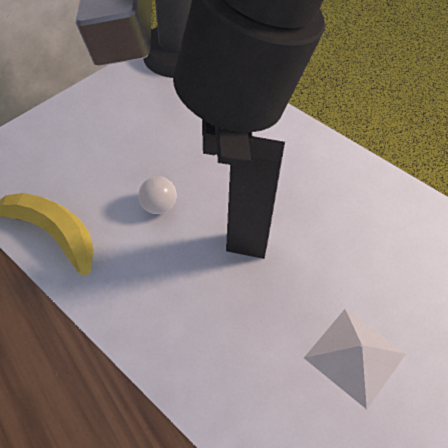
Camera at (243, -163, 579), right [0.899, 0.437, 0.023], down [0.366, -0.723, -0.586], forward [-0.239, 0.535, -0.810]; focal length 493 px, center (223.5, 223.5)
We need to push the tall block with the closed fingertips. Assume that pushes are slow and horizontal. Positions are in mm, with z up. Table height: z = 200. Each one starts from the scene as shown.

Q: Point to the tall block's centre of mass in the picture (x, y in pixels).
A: (252, 203)

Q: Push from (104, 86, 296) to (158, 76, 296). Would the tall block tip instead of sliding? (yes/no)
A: yes

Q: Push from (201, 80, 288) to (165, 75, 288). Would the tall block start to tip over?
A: Yes.
